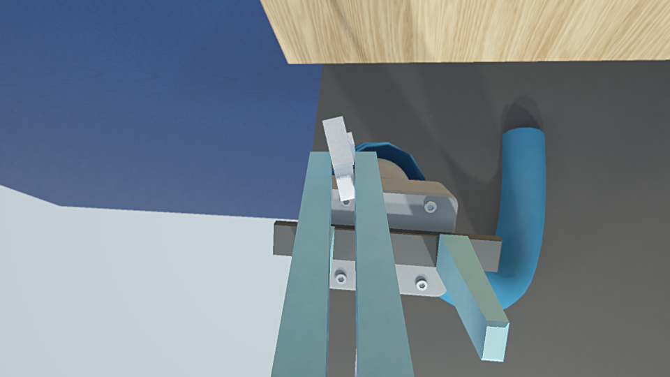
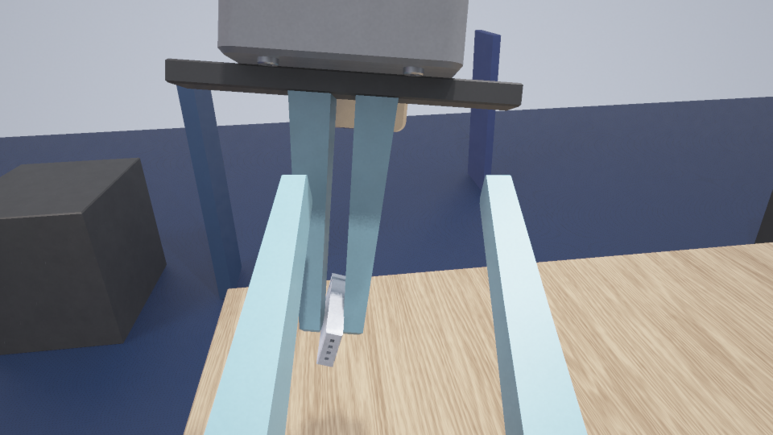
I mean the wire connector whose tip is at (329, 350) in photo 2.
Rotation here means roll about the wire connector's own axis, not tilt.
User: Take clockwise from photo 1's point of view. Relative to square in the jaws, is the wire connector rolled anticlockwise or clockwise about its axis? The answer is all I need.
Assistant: Anticlockwise
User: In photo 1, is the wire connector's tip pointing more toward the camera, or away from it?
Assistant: Away
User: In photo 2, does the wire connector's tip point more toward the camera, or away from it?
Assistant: Toward
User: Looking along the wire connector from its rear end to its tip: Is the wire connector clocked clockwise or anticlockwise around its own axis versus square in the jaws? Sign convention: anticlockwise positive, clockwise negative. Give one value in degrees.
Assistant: 12.6
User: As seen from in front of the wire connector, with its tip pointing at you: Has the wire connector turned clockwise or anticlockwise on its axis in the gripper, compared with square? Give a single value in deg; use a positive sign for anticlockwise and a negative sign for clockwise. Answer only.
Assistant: -12.6
